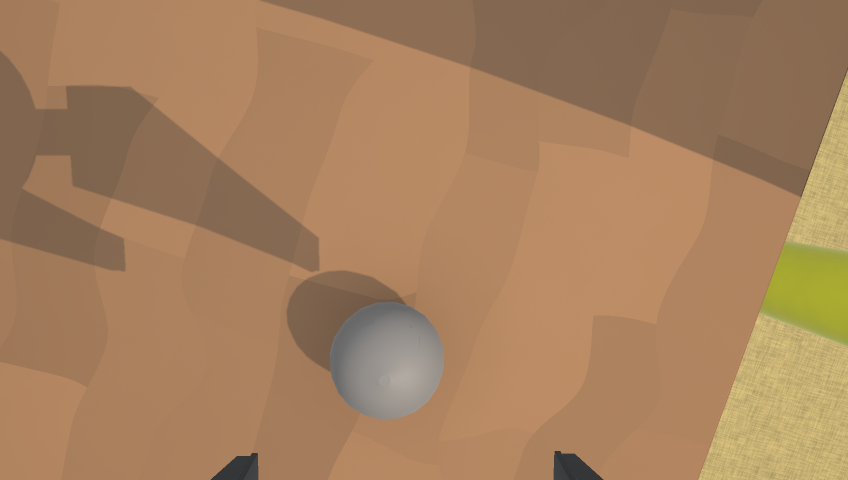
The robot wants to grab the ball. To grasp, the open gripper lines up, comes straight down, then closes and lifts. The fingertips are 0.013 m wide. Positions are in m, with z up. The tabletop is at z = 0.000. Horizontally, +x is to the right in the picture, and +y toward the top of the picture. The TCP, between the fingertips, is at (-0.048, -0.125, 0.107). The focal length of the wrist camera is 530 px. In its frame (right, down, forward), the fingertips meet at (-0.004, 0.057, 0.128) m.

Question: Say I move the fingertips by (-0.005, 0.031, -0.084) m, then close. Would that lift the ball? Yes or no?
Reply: No
